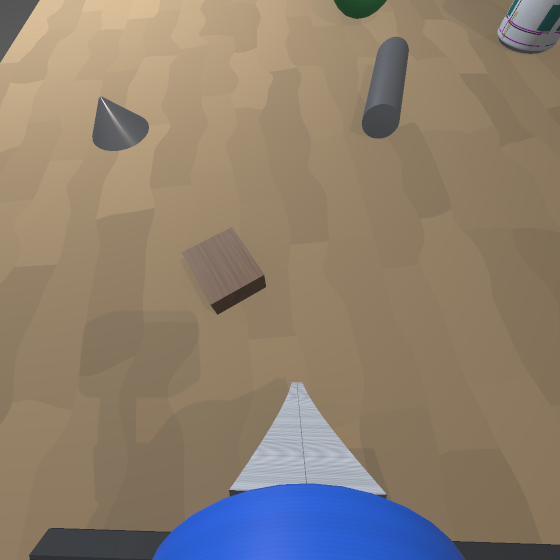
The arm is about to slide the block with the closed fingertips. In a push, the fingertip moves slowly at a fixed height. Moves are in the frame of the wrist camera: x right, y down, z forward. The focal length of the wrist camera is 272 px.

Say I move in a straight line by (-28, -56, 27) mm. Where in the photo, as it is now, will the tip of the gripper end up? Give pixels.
(243, 275)

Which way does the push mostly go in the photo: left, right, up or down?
up

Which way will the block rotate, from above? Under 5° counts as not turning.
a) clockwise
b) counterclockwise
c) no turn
b
